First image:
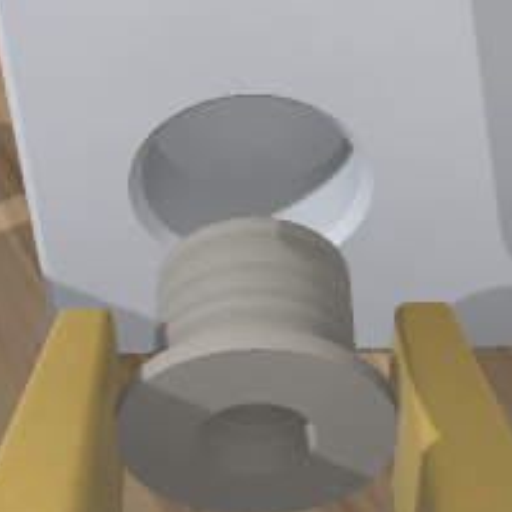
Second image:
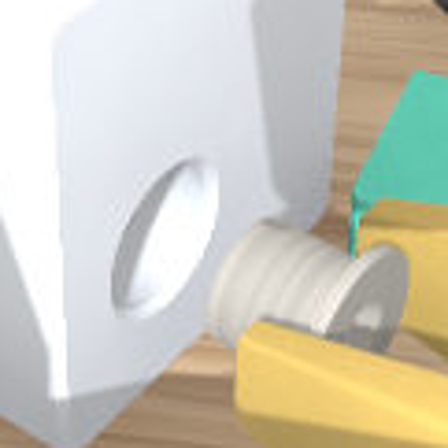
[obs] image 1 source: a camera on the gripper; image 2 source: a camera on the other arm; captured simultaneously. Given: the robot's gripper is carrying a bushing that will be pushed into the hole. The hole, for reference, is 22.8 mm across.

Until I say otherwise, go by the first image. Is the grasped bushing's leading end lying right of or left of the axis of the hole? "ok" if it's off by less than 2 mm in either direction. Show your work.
Leading end at [253, 285], hole at [250, 189]
Gap along the axis ≈ 13.7 mm
Pushed straight in, it lands at [251, 187]
Its miss has a component of 1.0 px right
Scale that way ≈ 9.62 px/mm
Offset = 1.0 / 9.62 = 0.1 mm
Answer: ok
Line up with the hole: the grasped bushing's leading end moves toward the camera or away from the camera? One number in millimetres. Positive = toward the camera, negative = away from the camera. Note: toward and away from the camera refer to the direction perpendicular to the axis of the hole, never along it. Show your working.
The first image: leading end at [253, 285], hole at [250, 189]
The second image: leading end at [245, 279], hole at [166, 240]
Let g be the gap along the axis, d the offset away from the first image's camera, and s the offset to the right in the first image
s ≈ 0.1 mm
In the first image it looks 9.3 mm out along the axis: 0.69 g + 0.72 d = 9.3
In the second image it looks -0.3 mm across the axis (down is positive): 0.66 d - 0.75 s = -0.3
Solving: g = 13.8 mm, d = -0.3 mm
Answer: -0.3
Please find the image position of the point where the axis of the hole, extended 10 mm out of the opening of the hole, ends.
[252, 260]
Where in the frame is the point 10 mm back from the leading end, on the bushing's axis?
[254, 365]
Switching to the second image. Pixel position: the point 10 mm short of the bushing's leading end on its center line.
[306, 310]
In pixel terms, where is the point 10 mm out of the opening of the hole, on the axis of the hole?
[223, 269]
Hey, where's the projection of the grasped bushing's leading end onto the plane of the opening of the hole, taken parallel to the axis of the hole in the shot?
[166, 238]
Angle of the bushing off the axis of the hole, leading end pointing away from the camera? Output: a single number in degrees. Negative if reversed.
0
